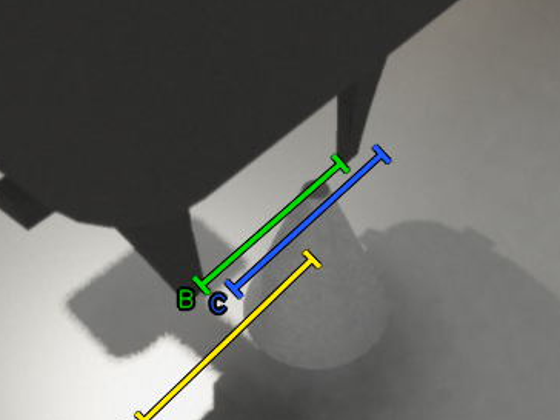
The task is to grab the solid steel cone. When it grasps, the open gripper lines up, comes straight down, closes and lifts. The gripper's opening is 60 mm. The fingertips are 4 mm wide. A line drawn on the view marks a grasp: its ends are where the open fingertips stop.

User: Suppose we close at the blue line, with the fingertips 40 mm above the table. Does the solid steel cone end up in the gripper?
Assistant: Yes
